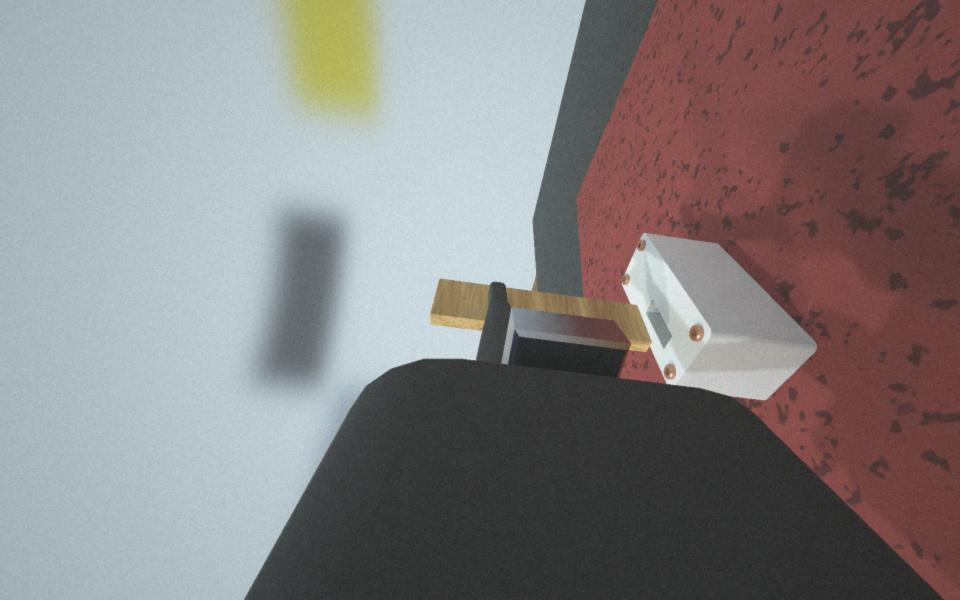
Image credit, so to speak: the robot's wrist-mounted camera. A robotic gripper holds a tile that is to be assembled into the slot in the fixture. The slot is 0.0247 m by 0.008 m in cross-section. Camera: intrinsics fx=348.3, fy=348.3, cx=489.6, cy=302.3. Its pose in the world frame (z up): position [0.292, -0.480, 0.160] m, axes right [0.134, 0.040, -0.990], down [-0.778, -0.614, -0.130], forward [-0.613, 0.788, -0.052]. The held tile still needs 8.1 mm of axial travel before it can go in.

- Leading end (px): (641, 327)
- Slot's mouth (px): (657, 323)
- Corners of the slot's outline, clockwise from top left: (652, 299), (672, 336), (663, 349), (645, 312)
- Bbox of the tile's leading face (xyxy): [632, 304, 652, 352]
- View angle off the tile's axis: 63°
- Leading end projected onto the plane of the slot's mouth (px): (659, 329)
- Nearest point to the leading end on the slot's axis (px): (640, 321)
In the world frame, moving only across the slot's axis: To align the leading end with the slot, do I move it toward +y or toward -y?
+y
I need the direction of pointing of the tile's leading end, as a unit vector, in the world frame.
[0.00, 0.00, -1.00]
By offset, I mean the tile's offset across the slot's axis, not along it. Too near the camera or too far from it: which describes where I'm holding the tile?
Too near the camera.
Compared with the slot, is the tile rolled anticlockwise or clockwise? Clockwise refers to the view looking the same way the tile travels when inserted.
Clockwise
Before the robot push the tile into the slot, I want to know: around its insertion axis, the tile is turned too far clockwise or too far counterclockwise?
Too far clockwise
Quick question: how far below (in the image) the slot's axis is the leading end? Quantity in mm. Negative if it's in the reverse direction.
2.8
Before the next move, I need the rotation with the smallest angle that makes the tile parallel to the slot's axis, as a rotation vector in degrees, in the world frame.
[0, 0, 0]
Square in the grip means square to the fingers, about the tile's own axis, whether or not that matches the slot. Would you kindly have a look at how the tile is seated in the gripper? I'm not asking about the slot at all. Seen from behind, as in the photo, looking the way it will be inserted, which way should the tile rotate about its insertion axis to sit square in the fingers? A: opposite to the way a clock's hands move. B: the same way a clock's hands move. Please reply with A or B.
A
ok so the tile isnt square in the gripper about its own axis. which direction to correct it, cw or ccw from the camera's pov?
ccw
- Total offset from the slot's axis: 3.4 mm
